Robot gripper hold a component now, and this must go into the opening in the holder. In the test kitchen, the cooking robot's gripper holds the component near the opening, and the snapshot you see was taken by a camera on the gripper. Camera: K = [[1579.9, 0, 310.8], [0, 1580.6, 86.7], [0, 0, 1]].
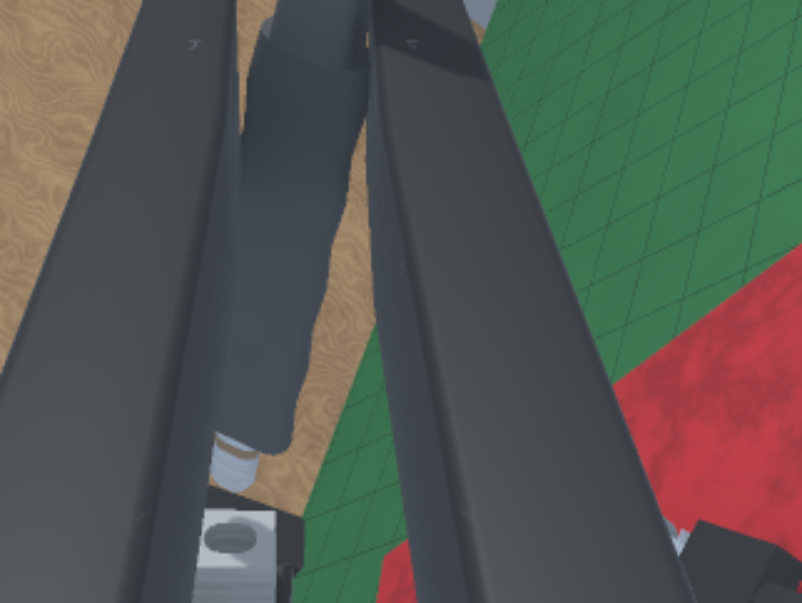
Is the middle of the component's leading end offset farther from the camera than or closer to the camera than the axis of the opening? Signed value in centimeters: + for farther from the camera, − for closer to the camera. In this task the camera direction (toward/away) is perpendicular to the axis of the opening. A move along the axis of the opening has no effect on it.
+0.27

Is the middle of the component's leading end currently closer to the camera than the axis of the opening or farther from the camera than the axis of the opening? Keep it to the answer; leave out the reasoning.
farther

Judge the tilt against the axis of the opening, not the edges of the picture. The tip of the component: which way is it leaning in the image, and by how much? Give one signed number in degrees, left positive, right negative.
8.9°

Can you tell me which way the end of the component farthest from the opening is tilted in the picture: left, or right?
Right

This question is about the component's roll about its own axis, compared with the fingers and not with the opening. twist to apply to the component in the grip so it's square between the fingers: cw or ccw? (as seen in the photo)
ccw

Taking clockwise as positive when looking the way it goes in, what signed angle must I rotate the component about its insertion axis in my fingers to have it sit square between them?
-25.2°

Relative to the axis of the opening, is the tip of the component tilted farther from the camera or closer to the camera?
farther

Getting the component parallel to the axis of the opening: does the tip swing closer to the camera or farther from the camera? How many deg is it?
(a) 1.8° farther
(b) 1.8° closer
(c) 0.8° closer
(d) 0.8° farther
b

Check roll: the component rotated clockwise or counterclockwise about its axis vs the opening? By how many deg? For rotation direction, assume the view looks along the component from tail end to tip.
23.4° clockwise

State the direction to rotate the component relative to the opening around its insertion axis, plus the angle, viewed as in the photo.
counterclockwise, 23.4°

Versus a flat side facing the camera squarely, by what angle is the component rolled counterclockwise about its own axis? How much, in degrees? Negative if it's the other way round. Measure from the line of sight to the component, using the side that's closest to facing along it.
-18.2
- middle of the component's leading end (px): (230, 481)
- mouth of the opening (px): (230, 538)
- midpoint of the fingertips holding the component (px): (303, 77)
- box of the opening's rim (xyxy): [203, 523, 256, 552]
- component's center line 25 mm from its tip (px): (267, 295)
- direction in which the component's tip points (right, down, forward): [-0.16, 0.79, 0.59]
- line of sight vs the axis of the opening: 38.3°
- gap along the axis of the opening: 0.50 cm
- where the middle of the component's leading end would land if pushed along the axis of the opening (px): (231, 515)
